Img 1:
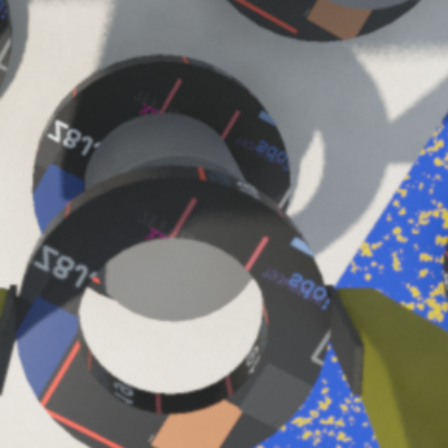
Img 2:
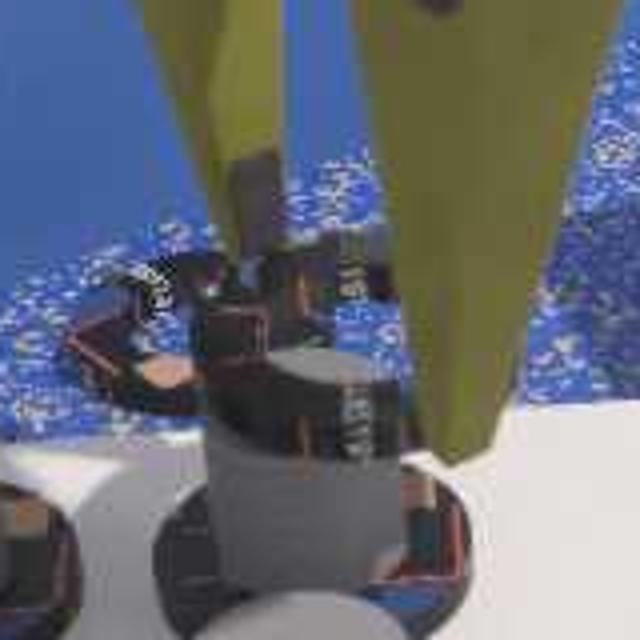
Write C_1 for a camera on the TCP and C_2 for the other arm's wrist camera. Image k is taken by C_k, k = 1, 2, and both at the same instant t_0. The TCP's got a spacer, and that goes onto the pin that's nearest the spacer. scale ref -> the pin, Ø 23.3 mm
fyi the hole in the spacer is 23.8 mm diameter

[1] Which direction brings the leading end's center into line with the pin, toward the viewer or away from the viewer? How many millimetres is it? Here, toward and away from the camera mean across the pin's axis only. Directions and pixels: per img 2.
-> 2.9 mm toward
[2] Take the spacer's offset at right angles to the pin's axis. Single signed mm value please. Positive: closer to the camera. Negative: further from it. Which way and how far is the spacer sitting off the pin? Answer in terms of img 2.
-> -2.9
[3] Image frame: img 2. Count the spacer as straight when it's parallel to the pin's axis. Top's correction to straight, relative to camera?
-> 4° away from the camera.
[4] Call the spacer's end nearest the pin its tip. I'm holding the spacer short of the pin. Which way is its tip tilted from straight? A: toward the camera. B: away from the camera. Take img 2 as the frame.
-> B
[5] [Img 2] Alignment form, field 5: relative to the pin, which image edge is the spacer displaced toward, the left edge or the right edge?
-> Right edge
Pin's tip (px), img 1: (176, 240)
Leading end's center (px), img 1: (170, 309)
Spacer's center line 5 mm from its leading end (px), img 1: (172, 326)
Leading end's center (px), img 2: (361, 360)
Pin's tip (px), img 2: (297, 400)
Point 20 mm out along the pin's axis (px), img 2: (281, 254)
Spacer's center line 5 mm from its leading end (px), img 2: (358, 325)
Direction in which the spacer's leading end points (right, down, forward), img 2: [-0.03, 0.77, 0.64]
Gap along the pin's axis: 3.1 mm
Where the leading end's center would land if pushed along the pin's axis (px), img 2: (363, 381)
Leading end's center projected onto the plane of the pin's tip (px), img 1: (168, 299)
